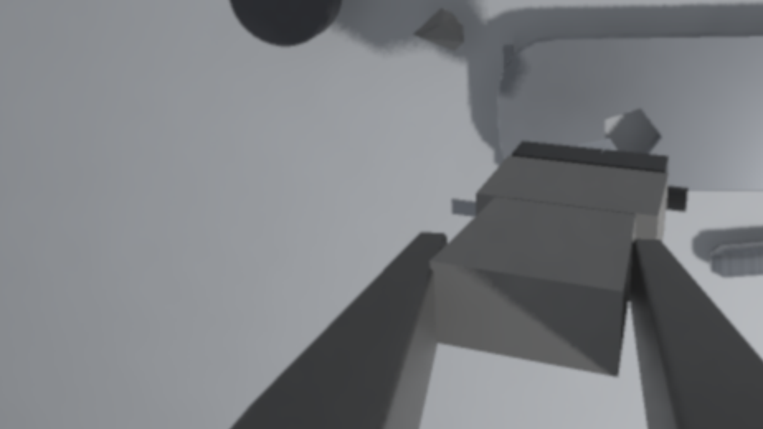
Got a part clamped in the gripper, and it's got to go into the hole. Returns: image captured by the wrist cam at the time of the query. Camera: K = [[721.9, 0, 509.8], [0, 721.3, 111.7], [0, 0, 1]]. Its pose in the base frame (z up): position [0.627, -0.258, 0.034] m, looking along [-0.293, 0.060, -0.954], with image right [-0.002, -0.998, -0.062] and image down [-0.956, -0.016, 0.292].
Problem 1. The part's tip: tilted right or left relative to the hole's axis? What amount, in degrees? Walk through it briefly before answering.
Tip at (598, 165)
50 mm back along its center line: (558, 245)
If it were straight, that would be at (611, 248)
The difference has a component of 50.3 px left
At about 4.54 px/mm, that's 50.3 / 4.54 = 11.1 mm
Its back end leans asin(11.1 / 50) = 13° that way, so its tip points right
=> 13 degrees right

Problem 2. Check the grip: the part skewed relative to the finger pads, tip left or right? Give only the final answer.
Right

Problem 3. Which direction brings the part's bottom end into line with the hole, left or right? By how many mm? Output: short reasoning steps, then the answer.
Tip at (598, 165), hole at (630, 137)
Gap along the axis ≈ 25.8 mm
Pushed straight in, it lands at (594, 136)
Its miss has a component of 34.8 px left
Scale that way ≈ 3.17 px/mm
Offset = 34.8 / 3.17 = 11.0 mm
=> 11.0 mm right

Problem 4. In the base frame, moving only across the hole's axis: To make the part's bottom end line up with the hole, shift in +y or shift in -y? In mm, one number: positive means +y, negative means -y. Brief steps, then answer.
Move right ≈ 11.0 mm, along [0.24, -0.97, 0.00]
Move away from the camera ≈ 2.8 mm, along [-0.97, -0.24, 0.00]
y: 11.0 × -0.97 + 2.8 × -0.24 = -11.3 mm
=> -11.3

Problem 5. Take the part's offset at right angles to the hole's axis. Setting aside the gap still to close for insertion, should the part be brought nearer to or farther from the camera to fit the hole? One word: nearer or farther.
farther

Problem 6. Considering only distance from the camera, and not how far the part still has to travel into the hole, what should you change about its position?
Move it farther from the camera

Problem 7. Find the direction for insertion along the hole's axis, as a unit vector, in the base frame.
[0.00, 0.00, -1.00]

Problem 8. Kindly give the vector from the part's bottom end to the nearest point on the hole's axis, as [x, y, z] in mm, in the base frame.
[-0.1, -11.3, 0.0]

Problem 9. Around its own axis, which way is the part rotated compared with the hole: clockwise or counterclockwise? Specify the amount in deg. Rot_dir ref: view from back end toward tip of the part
2 degrees clockwise

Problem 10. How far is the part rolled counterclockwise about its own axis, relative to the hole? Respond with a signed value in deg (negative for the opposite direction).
-2

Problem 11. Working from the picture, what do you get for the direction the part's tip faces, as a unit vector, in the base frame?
[0.00, -0.23, -0.97]

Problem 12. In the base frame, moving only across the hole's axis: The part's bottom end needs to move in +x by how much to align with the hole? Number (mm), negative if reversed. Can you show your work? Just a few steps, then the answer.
Move right ≈ 11.0 mm, along [0.24, -0.97, 0.00]
Move away from the camera ≈ 2.8 mm, along [-0.97, -0.24, 0.00]
x: 11.0 × 0.24 + 2.8 × -0.97 = -0.1 mm
=> -0.1
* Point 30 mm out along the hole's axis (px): (640, 172)
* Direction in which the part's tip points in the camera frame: [0.29, -0.28, 0.91]
